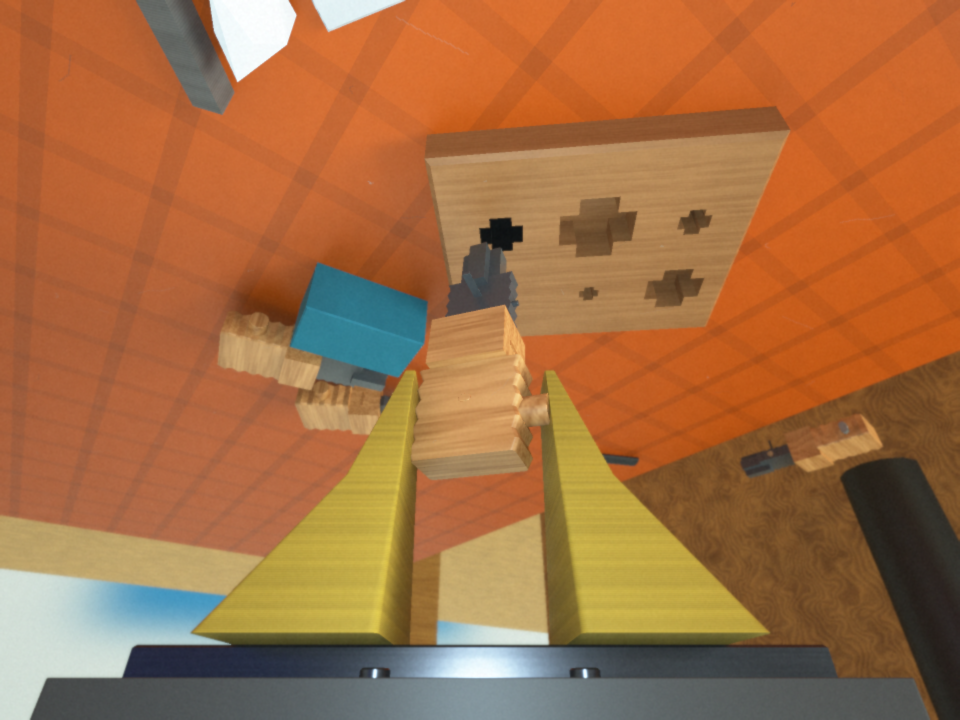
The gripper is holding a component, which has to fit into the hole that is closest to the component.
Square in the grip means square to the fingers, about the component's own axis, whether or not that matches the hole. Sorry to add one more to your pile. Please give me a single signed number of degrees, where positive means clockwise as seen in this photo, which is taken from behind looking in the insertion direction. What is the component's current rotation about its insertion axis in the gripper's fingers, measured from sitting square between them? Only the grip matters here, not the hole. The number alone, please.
-21

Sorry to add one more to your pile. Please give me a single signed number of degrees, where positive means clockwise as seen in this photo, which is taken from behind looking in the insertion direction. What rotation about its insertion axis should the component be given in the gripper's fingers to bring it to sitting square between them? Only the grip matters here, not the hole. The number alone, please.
21

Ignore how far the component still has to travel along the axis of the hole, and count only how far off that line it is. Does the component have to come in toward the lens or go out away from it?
out

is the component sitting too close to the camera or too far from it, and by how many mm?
too close to the camera, 0.7 mm

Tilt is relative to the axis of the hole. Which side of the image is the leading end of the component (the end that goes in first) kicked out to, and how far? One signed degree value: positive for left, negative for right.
-3°

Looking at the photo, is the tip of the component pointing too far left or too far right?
It's pointing too far right.

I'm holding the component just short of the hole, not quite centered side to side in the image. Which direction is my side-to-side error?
Leftward.

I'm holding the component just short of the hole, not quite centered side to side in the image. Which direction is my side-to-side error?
Leftward.

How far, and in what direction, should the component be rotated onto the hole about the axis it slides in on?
16 degrees clockwise

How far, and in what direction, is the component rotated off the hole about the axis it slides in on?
16 degrees counterclockwise
